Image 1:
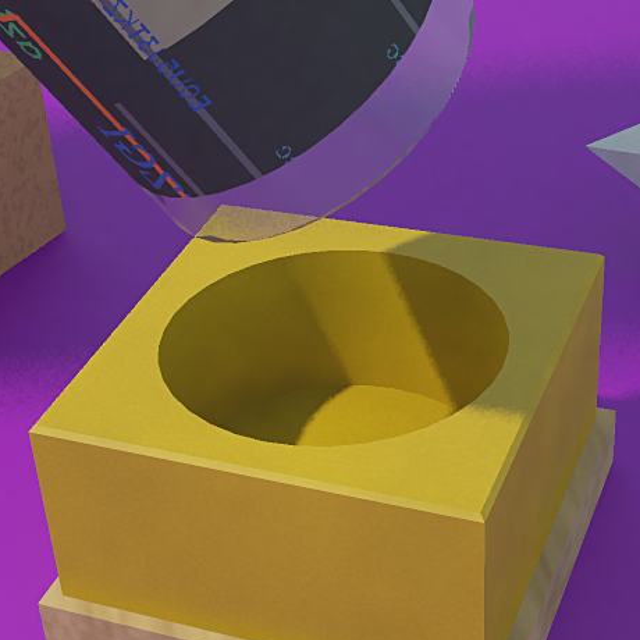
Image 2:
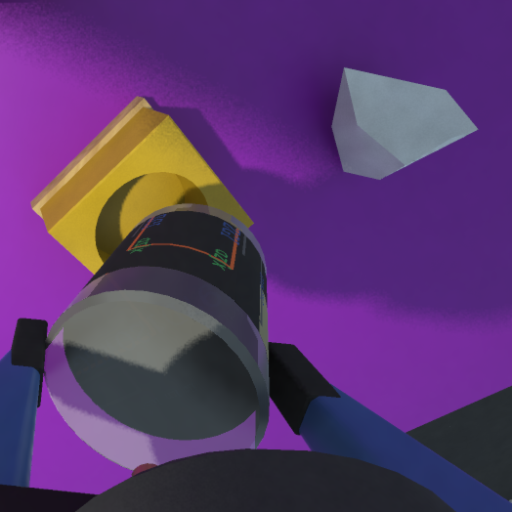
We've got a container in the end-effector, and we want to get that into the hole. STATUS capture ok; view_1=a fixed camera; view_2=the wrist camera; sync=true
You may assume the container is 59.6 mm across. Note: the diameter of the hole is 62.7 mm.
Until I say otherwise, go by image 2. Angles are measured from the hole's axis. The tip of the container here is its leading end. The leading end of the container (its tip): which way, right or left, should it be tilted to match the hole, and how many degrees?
Left, 32°
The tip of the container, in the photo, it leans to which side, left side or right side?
right
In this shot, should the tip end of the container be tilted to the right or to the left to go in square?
It should be tilted to the left.
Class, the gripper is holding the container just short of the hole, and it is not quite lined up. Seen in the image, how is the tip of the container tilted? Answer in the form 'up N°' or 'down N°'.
down 2°
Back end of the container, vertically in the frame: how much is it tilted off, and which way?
2°, up
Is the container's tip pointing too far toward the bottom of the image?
Yes
